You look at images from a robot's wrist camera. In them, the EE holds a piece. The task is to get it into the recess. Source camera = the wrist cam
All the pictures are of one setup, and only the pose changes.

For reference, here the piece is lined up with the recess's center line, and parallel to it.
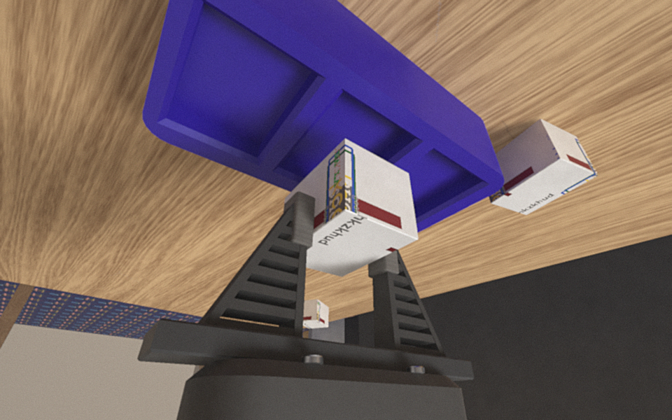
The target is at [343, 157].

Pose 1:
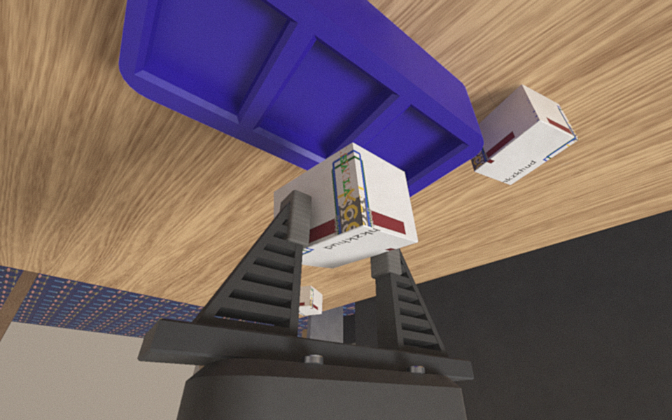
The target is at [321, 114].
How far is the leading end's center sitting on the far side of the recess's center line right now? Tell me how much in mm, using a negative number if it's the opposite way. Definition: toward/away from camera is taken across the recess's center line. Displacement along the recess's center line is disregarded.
5.6
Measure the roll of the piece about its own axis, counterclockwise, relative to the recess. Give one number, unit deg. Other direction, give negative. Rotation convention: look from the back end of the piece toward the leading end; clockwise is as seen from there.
-10
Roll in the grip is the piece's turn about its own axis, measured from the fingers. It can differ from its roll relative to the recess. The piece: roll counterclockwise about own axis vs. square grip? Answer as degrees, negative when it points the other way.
-10
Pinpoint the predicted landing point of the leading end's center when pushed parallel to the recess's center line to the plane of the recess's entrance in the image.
[338, 125]

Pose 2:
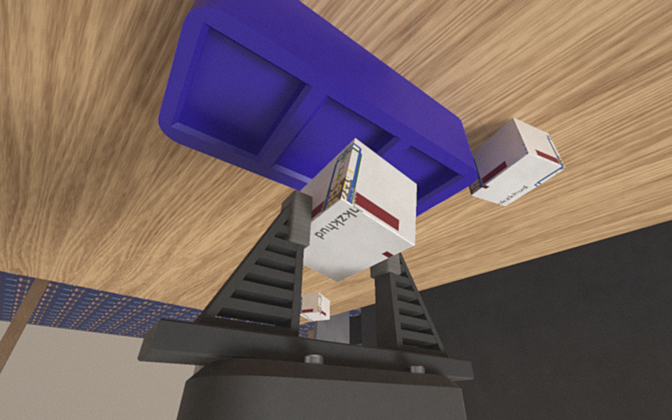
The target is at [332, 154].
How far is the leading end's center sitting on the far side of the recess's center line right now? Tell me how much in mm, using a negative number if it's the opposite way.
-10.2
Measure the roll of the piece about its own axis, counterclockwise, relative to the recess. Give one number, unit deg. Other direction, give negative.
-1
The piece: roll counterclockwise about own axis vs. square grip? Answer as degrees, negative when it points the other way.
0
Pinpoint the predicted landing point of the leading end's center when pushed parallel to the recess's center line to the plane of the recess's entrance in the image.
[350, 138]

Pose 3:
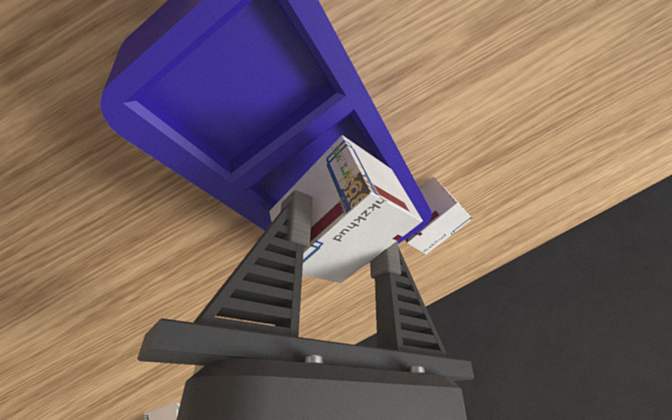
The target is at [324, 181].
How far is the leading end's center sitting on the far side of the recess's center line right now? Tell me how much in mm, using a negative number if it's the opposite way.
-2.6
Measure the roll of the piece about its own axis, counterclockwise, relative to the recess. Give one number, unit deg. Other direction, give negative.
16
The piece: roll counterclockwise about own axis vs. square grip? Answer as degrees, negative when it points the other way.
-9
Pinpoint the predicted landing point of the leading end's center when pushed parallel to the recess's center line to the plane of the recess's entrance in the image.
[324, 176]

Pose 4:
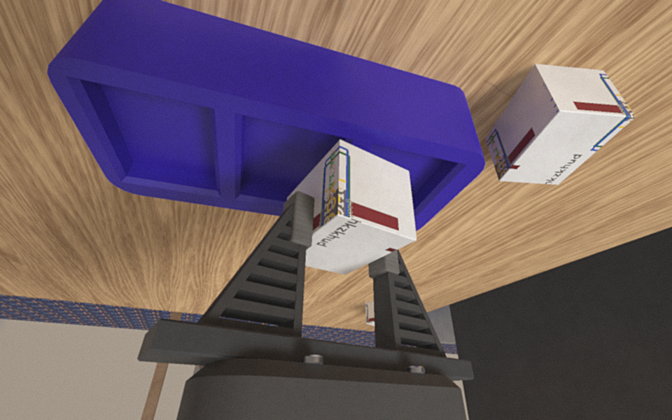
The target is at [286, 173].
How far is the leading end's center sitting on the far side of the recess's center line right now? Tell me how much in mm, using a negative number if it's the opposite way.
-4.0
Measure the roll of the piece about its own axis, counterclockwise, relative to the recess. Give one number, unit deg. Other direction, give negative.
-16
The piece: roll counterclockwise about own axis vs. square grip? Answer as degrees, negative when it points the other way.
4
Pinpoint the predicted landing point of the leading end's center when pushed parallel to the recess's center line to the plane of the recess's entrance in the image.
[343, 172]

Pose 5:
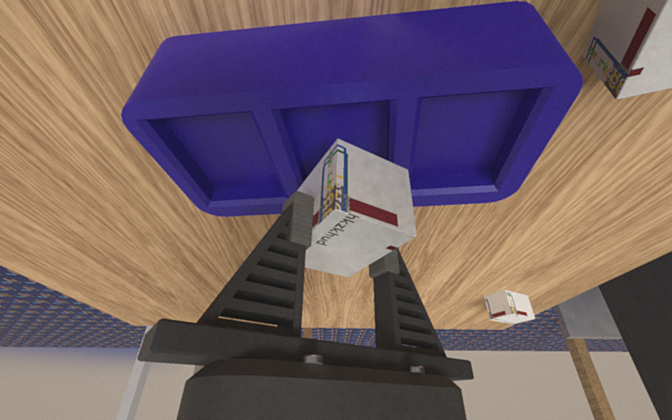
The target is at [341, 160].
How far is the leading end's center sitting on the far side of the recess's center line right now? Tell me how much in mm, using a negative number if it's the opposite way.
7.5
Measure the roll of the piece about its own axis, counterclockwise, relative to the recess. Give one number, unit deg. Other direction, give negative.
-36
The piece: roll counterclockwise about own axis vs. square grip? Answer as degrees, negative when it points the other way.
6
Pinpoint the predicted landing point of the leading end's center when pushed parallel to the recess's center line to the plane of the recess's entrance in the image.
[344, 173]

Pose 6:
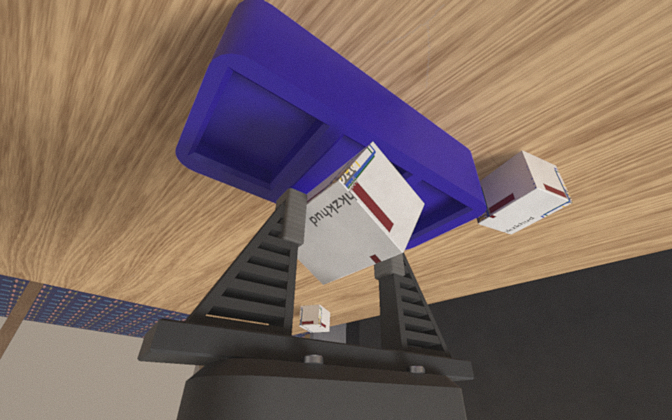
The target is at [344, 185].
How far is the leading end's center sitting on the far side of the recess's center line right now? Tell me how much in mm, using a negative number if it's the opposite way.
-16.7
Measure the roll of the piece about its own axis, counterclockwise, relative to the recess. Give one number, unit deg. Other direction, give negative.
-3
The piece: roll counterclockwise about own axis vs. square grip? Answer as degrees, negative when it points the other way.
-3
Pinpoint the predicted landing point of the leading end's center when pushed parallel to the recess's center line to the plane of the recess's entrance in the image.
[360, 161]

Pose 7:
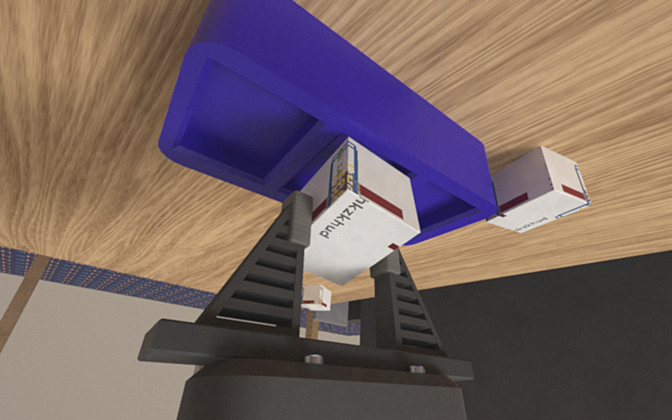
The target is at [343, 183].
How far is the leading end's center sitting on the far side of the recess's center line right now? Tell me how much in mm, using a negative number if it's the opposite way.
-9.8
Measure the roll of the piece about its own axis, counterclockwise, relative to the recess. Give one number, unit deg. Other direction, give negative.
0
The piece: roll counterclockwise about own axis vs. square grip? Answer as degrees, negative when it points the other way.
-1
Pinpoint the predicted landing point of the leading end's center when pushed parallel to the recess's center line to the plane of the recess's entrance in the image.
[347, 170]
